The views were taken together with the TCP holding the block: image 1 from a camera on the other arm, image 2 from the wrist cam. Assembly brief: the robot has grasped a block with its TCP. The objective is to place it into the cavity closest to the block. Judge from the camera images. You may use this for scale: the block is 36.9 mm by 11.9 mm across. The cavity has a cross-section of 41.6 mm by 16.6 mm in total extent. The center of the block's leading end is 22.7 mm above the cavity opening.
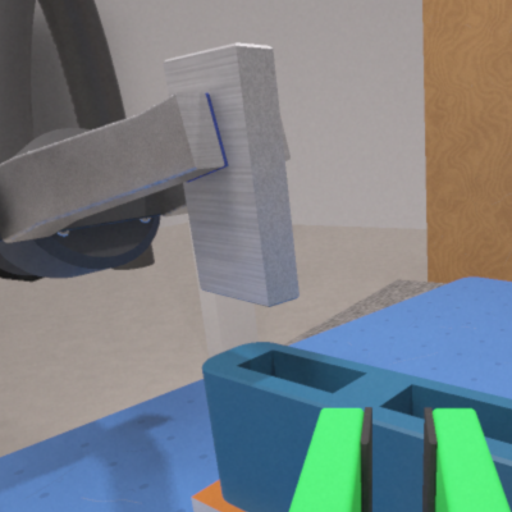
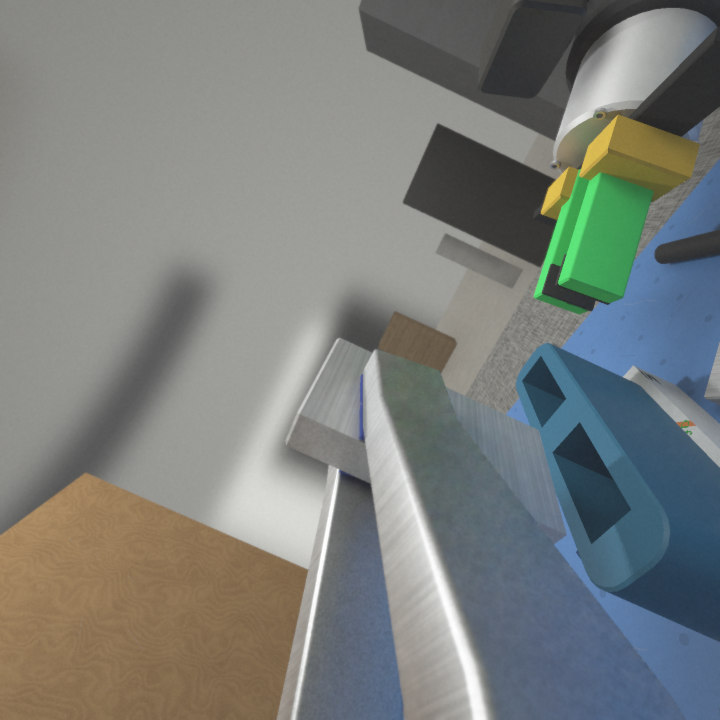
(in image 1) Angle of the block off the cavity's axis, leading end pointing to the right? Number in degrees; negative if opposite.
1
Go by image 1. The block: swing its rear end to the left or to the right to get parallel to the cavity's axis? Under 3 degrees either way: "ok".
ok
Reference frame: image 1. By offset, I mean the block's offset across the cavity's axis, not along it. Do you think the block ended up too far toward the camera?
No
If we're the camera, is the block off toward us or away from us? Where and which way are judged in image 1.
away from us
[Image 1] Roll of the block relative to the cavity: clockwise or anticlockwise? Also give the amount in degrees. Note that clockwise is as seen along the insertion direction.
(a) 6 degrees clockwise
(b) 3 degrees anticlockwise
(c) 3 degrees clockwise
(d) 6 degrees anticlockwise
a
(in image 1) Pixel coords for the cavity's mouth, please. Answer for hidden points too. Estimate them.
(299, 369)
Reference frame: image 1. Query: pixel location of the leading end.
(248, 294)
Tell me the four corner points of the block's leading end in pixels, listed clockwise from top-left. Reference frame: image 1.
(204, 290), (230, 283), (296, 298), (269, 307)
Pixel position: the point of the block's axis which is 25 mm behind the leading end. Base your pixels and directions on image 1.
(237, 216)
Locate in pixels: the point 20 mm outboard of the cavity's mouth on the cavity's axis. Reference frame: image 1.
(293, 309)
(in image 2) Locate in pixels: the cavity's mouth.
(584, 476)
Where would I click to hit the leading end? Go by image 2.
(539, 487)
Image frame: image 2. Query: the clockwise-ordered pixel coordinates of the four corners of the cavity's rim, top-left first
(579, 421), (631, 509), (591, 544), (552, 452)
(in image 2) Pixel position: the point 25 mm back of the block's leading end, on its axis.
(461, 452)
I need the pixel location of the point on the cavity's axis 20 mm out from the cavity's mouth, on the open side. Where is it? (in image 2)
(530, 451)
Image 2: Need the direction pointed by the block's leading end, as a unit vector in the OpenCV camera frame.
[0.91, 0.42, 0.04]
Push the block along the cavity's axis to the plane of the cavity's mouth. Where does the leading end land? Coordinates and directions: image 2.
(610, 519)
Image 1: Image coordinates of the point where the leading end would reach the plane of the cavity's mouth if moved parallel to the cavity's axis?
(256, 359)
